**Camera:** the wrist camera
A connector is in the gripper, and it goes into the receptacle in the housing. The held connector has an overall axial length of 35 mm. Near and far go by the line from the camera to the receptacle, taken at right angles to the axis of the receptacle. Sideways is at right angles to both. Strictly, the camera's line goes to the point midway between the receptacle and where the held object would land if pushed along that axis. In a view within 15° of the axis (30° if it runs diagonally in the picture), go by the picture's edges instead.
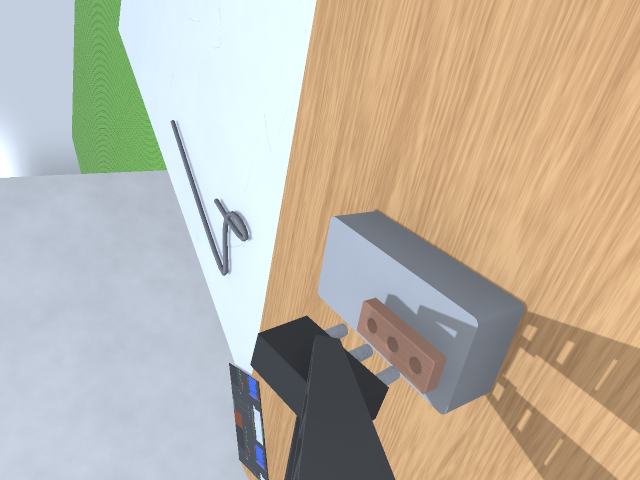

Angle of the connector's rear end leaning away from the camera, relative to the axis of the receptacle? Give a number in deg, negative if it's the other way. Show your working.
If it were straight, the connector would be seen about 54° from end-on
It's seen about 45° from end-on
Its rear end leans 54 - 45 = 9° toward the camera, so its leading end points away from the camera
Answer: -9

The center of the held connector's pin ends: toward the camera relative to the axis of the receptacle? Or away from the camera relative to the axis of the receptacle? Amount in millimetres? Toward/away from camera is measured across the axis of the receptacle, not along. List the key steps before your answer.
Leading end at (367, 350), receptacle at (391, 344)
Gap along the axis ≈ 13.3 mm
Pushed straight in, it lands at (396, 340)
Its miss has a component of 6.0 px toward the camera
Scale that way ≈ 1.75 px/mm
Offset = 6.0 / 1.75 = 3.4 mm
Answer: Toward, 3.4 mm

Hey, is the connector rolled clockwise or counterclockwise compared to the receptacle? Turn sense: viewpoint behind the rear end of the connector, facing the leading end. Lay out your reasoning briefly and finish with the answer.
Across its leading end, its midline runs from (338, 326) to (399, 377)
Matched to the receptacle, that would run from (338, 328) to (400, 374)
So it's rolled about 4° clockwise
Answer: Clockwise

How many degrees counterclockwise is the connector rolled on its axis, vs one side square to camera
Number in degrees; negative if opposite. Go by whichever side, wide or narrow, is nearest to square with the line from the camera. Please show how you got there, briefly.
Across its leading end, its midline runs from (338, 326) to (399, 377)
Square to the camera, that would run from (349, 313) to (386, 389)
So it's rolled about 32° counterclockwise
Answer: 32

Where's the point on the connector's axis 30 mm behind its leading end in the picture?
(304, 381)

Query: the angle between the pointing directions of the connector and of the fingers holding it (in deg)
47 degrees

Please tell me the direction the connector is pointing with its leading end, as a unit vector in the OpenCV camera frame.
[0.70, -0.15, 0.70]

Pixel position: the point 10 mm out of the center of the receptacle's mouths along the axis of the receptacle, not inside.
(370, 352)

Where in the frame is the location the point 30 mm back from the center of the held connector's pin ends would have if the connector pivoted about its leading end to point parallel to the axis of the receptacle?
(292, 375)
